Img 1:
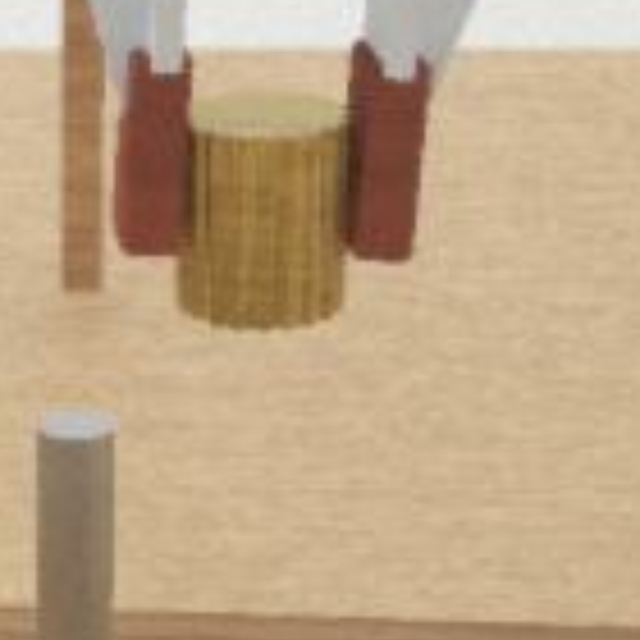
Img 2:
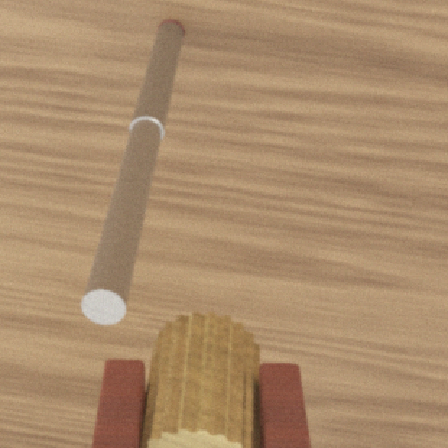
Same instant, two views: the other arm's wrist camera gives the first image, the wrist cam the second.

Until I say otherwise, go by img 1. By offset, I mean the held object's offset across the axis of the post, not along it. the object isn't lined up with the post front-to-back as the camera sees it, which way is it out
back, away from the camera
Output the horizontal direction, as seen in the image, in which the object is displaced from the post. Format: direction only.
right
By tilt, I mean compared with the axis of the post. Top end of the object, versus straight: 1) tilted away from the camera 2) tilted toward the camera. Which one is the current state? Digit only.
2
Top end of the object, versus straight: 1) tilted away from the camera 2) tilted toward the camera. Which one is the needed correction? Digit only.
1
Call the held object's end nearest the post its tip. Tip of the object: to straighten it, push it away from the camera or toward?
Toward
